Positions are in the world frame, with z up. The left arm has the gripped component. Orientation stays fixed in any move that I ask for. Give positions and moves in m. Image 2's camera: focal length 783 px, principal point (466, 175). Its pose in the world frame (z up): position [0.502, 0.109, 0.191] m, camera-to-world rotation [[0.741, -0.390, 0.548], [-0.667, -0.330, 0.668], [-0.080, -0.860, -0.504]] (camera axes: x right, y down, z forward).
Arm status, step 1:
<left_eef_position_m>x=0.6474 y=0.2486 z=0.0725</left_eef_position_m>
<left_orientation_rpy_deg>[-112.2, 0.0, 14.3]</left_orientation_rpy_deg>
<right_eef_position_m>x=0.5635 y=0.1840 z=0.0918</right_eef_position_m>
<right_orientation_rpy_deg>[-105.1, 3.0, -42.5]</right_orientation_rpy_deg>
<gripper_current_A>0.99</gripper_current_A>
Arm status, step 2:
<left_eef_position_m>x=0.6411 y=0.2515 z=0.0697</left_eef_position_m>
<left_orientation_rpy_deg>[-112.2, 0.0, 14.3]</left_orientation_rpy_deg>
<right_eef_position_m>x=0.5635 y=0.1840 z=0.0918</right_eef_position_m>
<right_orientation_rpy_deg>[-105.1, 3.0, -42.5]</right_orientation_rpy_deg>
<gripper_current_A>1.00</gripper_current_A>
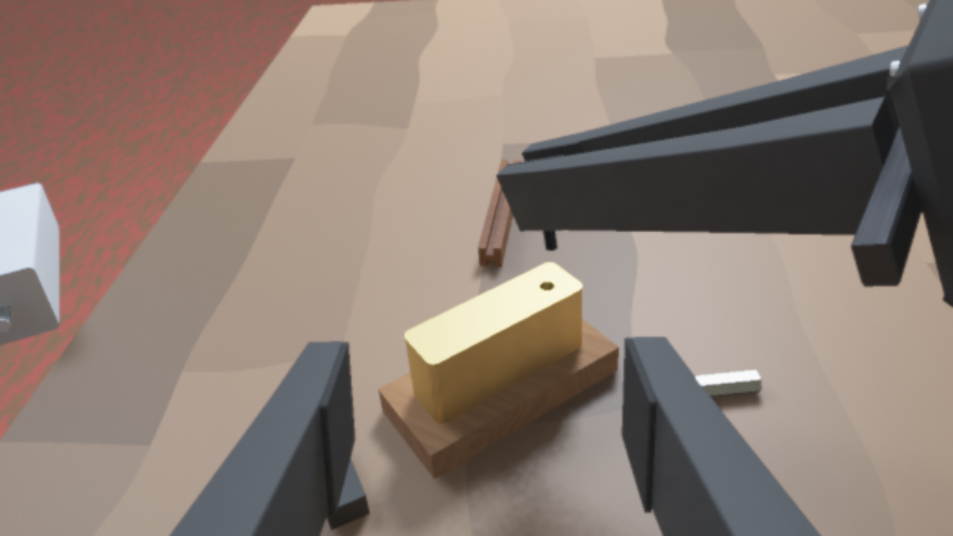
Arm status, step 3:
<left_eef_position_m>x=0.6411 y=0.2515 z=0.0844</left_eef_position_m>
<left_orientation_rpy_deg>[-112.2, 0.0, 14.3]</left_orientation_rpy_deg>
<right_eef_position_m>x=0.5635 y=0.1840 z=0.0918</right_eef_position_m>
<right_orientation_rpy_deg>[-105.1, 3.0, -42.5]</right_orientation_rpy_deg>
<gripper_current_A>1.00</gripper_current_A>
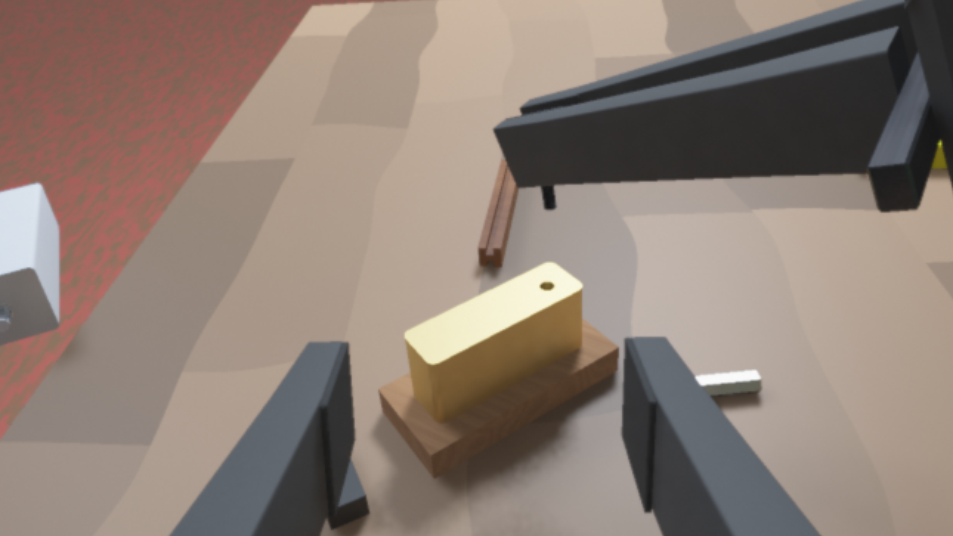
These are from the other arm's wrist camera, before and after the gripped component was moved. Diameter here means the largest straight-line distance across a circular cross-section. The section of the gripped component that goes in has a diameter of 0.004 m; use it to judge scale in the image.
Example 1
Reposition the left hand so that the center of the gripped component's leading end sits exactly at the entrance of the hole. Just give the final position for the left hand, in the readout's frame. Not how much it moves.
x=0.6406 y=0.2534 z=0.0543
